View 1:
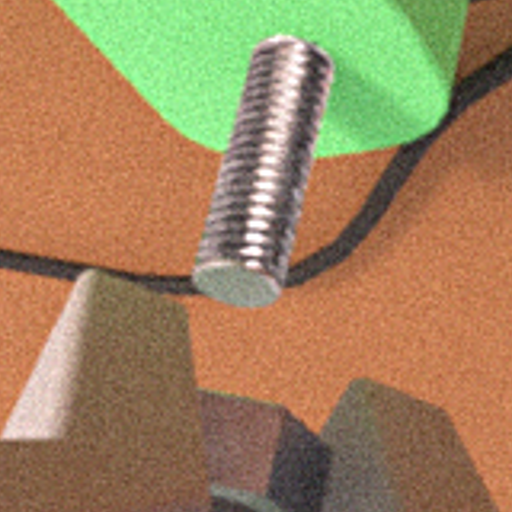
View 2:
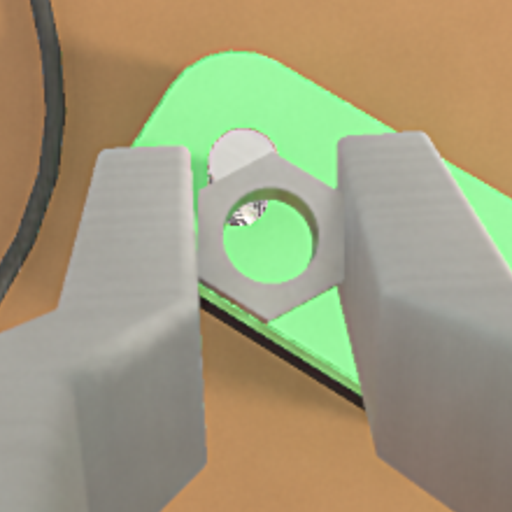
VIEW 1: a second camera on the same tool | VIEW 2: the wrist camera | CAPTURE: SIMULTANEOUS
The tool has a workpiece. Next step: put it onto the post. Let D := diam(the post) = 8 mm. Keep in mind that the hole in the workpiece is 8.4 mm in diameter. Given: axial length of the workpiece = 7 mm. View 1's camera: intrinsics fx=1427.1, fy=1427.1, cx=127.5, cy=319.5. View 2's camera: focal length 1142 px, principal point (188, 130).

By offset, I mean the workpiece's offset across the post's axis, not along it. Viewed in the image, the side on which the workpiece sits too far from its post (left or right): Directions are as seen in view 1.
Right
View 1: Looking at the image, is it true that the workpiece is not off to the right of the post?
No
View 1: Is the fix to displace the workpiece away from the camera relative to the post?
Yes
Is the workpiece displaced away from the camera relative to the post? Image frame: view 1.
No
